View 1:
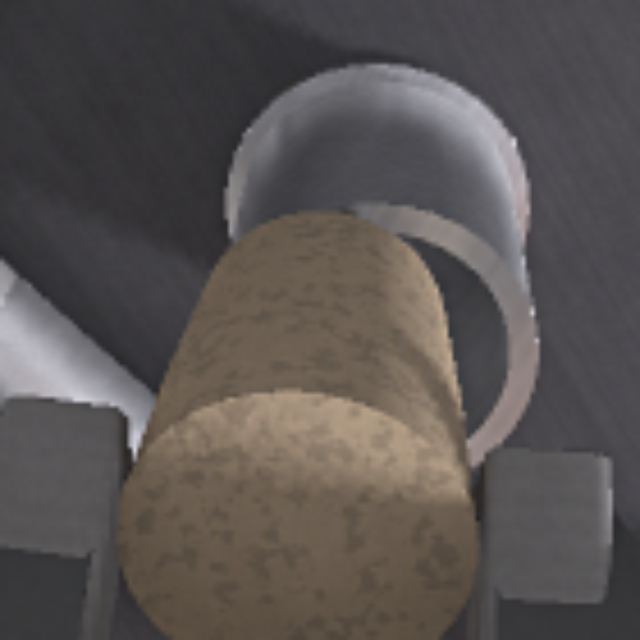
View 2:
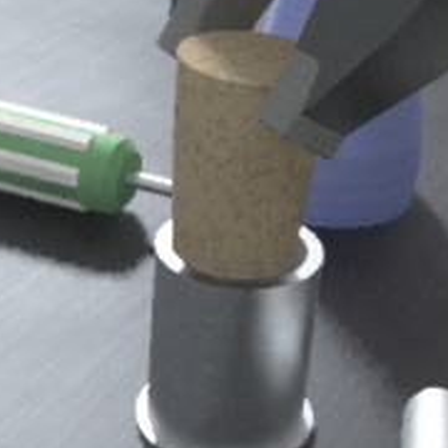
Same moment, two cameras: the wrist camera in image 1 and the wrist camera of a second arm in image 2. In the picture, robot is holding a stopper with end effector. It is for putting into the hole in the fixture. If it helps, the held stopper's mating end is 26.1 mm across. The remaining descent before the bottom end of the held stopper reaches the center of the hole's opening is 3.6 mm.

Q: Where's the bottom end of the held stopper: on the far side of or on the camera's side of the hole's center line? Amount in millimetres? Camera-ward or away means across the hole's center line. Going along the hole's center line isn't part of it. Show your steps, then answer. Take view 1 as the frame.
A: View 1: leading end at (322, 323), hole at (374, 355)
View 2: leading end at (233, 246), hole at (239, 246)
Let g be the gap along the axis, d the offset away from view 1's camera, and s the offset to the right in view 1
s ≈ -5.2 mm
In view 1 it looks -3.0 mm out along the axis: 0.45 g + 0.89 d + 0.03 s = -3.0
In view 2 it looks -0.3 mm out along the axis: 0.88 g + 0.27 d + 0.39 s = -0.3
Solving: g = 3.5 mm, d = -5.0 mm
Final answer: 5.0 mm to the camera's side

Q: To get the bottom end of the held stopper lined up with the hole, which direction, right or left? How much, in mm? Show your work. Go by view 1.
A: Leading end at (322, 323), hole at (374, 355)
Gap along the axis ≈ 3.6 mm
Pushed straight in, it lands at (323, 307)
Its miss has a component of 52.8 px left
Scale that way ≈ 10.16 px/mm
Offset = 52.8 / 10.16 = 5.2 mm
Final answer: 5.2 mm right

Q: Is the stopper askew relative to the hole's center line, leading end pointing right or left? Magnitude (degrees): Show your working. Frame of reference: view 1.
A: Leading end at (322, 323)
30 mm back along its center line: (302, 490)
If it were straight, that would be at (308, 483)
The difference has a component of 5.0 px left
At about 12.52 px/mm, that's 5.0 / 12.52 = 0.4 mm
Its rear end leans asin(0.4 / 30) = 1° that way, so its leading end points right
Final answer: 1° right
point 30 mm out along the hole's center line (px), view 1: (370, 515)
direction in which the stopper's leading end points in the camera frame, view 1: [-0.02, -0.25, 0.97]
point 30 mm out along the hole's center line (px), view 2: (252, 104)
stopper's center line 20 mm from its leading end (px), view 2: (244, 151)
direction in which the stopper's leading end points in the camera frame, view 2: [-0.12, 0.90, 0.41]
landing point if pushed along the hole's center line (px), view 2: (232, 263)
